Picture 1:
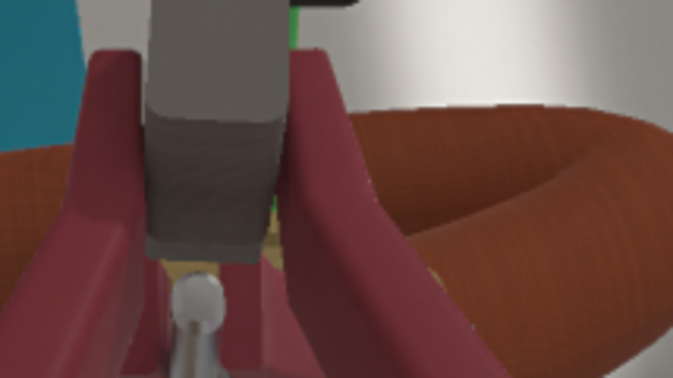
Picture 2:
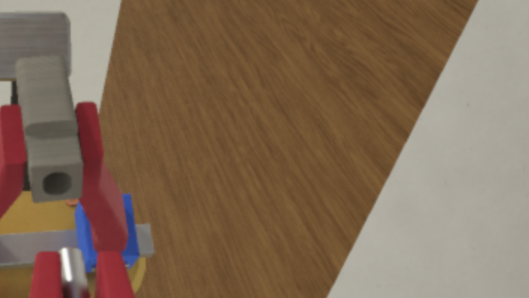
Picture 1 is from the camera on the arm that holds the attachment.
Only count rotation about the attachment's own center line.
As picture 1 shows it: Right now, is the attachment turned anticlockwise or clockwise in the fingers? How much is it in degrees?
clockwise, 4°
